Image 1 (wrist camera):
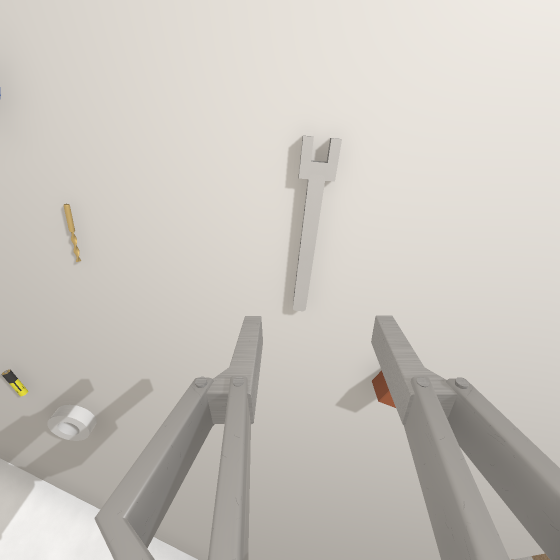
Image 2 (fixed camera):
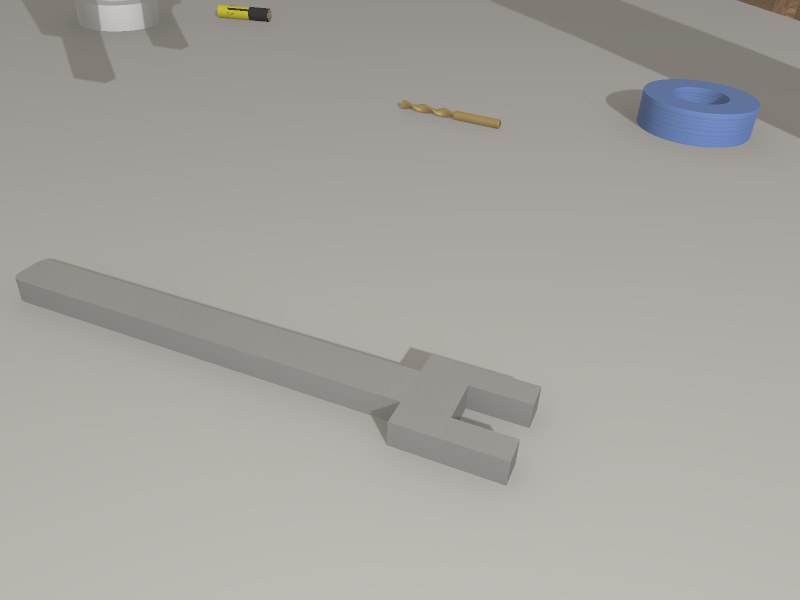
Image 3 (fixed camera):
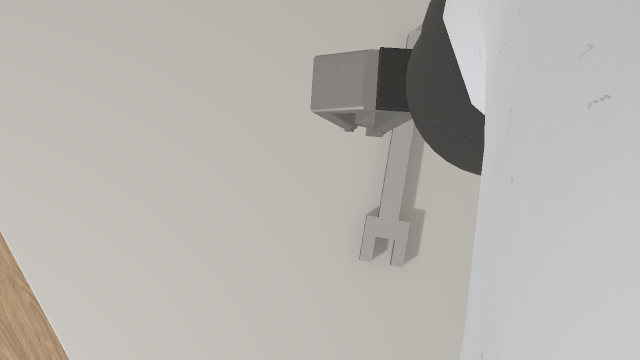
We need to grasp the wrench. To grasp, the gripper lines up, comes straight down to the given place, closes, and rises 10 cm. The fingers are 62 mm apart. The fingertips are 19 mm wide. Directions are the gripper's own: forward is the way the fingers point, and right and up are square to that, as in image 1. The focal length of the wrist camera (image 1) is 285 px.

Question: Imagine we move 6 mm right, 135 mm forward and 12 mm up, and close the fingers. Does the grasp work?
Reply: No

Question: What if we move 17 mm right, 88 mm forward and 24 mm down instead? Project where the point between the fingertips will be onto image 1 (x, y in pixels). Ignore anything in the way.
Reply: (326, 286)

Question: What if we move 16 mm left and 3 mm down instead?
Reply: (288, 333)

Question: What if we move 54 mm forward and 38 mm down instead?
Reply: (309, 324)

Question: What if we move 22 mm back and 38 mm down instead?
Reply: (318, 408)

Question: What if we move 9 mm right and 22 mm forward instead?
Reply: (328, 307)

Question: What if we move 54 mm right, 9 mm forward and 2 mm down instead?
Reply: (408, 322)

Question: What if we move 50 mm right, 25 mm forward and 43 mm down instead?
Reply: (382, 354)

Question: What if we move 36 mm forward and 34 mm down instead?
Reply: (311, 334)
